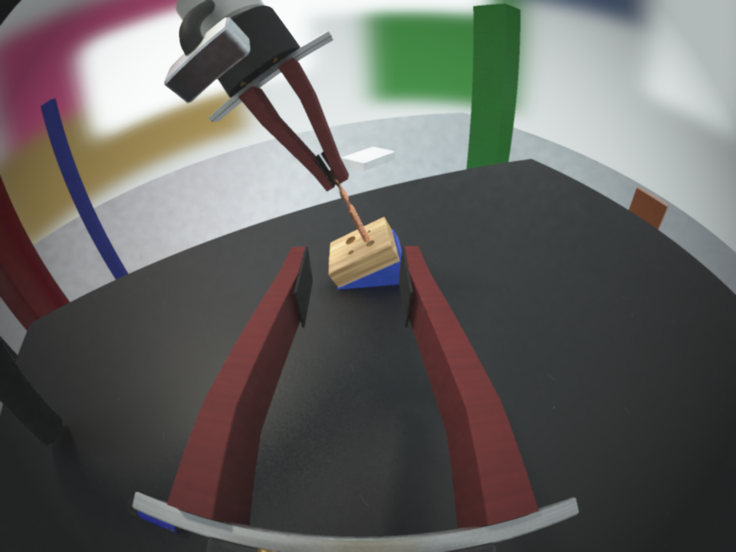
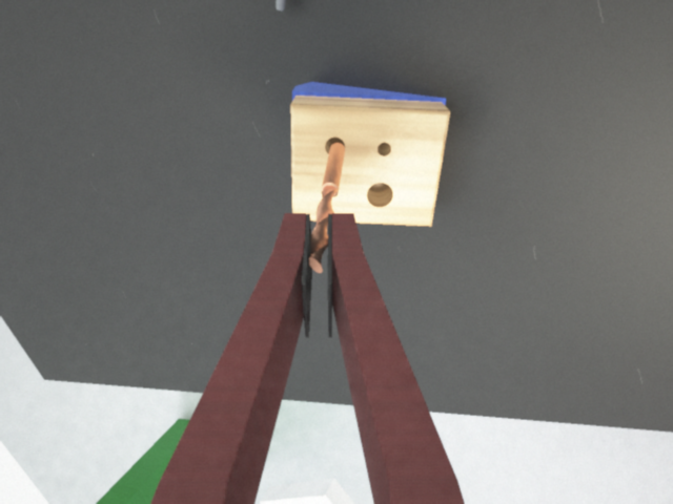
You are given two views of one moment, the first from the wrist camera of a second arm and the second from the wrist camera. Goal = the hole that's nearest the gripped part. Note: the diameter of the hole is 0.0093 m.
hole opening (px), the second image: (335, 147)
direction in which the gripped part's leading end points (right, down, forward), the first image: [0.41, 0.77, 0.49]
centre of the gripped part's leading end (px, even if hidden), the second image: (337, 149)
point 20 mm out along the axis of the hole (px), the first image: (361, 228)
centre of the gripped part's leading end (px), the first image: (367, 240)
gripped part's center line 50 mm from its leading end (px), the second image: (325, 211)
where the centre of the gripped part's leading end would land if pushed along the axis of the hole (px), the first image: (369, 244)
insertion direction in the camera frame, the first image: [0.46, 0.65, 0.60]
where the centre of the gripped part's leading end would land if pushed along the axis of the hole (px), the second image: (338, 146)

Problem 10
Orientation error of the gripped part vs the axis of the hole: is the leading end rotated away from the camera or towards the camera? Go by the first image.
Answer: towards
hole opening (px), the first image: (370, 243)
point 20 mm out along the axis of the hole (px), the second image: (333, 161)

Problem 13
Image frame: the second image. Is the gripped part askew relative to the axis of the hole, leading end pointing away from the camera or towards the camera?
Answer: towards
